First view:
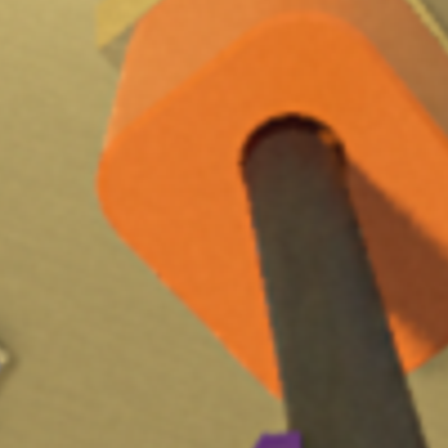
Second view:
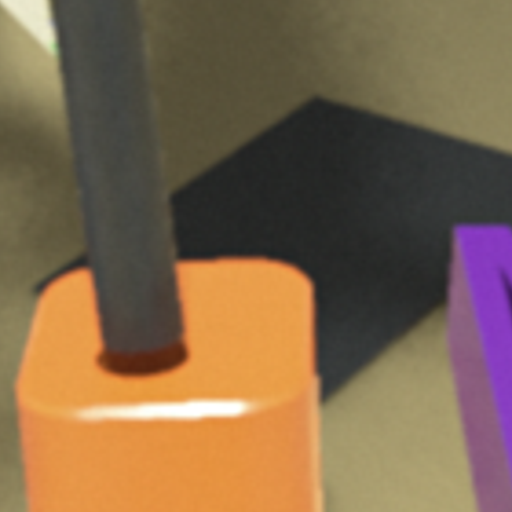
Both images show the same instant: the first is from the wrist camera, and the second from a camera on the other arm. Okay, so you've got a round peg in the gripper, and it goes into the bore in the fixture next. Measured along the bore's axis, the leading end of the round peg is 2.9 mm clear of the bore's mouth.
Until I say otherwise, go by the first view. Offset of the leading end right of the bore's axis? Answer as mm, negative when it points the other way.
0.0
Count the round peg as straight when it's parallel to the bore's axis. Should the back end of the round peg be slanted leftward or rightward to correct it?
It should be slanted leftward.
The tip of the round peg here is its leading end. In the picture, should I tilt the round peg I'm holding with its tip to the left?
No
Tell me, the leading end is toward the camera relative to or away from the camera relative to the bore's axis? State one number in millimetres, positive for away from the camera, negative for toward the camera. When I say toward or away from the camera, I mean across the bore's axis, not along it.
0.4
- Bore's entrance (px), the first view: x=293, y=164
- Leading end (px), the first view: x=293, y=177
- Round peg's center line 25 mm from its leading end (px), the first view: x=317, y=274
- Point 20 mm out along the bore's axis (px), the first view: x=294, y=237
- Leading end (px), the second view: x=143, y=335
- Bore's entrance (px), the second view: x=142, y=356
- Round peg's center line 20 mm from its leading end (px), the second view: x=121, y=188
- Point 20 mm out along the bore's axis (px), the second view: x=131, y=213
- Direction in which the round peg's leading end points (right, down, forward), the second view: [0.12, 0.95, 0.30]
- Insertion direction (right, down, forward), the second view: [0.05, 0.93, 0.36]
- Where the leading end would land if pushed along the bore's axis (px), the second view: x=144, y=355
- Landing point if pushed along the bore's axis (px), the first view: x=293, y=167
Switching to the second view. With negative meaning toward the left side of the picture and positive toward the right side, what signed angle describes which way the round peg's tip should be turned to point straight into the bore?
-3.5°
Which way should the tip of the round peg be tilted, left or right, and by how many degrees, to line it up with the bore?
Left, 3.5 degrees
